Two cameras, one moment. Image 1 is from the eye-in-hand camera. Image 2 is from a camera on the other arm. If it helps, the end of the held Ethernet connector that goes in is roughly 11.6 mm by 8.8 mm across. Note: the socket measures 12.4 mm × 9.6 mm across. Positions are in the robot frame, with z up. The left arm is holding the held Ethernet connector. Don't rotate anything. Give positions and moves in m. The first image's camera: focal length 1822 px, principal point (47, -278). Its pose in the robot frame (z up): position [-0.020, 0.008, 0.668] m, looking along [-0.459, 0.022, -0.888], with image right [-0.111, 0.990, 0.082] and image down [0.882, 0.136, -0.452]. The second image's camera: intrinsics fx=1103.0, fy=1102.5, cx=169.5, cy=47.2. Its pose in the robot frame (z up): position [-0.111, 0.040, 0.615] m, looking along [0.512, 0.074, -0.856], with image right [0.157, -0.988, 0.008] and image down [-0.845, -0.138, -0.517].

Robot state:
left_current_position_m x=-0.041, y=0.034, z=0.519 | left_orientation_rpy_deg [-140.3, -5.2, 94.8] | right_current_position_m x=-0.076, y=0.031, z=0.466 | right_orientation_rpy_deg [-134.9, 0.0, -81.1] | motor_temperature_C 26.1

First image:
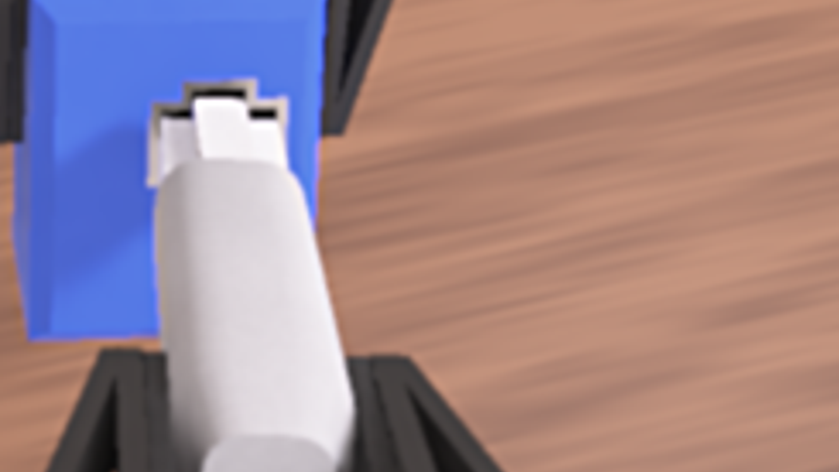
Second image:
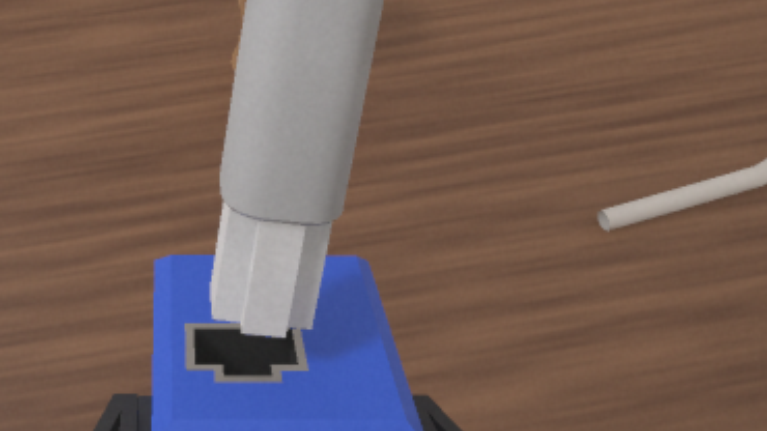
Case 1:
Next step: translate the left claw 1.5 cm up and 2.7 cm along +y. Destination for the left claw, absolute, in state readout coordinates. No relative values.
x=-0.041, y=0.061, z=0.534
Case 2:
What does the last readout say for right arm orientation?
[-134.9, 0.0, -81.1]
